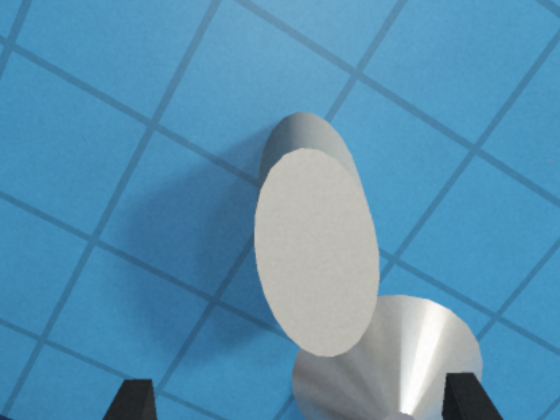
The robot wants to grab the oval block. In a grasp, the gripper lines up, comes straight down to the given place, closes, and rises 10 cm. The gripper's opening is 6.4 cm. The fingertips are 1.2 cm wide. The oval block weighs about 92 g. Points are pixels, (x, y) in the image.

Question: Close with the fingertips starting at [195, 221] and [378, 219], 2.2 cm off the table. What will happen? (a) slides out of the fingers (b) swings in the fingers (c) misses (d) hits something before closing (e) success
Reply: e
